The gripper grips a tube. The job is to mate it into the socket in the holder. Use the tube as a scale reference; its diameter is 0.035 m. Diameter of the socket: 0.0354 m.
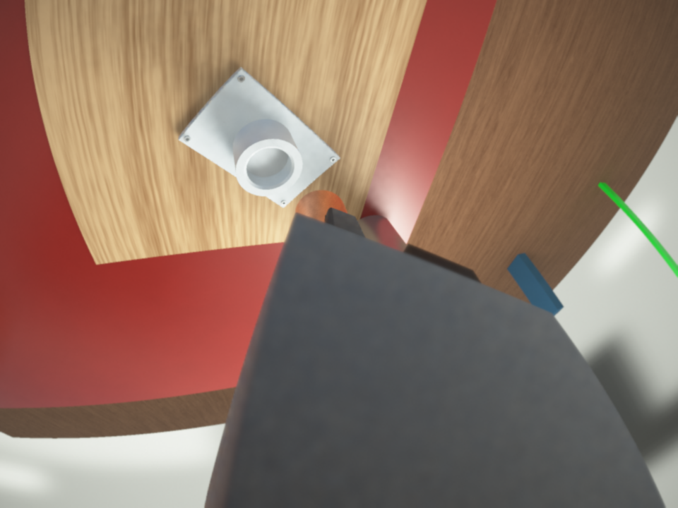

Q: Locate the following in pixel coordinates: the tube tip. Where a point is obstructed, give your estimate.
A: (320, 213)
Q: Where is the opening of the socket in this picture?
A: (269, 169)
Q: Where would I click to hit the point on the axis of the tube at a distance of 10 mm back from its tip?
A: (321, 219)
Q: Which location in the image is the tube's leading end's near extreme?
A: (313, 191)
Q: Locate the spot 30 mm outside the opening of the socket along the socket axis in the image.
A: (276, 192)
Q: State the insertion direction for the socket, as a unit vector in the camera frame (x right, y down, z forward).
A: [-0.32, -0.74, 0.59]
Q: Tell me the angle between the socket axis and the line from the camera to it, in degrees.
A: 34 degrees
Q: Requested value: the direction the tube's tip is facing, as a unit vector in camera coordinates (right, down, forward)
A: [-0.15, -0.55, 0.82]
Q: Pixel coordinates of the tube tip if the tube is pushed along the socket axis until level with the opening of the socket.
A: (303, 175)
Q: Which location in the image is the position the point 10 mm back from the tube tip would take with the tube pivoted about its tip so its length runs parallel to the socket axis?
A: (324, 223)
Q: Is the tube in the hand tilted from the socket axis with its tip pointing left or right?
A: right
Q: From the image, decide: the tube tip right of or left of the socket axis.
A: right
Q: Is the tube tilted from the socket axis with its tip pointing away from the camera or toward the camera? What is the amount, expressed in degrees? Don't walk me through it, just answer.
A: away, 19 degrees
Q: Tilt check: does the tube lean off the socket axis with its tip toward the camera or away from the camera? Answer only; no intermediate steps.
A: away
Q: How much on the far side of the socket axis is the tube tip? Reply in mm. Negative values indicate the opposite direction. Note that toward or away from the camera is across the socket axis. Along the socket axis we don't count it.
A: 17.9
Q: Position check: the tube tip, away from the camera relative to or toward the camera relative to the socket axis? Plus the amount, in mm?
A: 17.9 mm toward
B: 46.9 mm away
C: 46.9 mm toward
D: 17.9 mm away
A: D
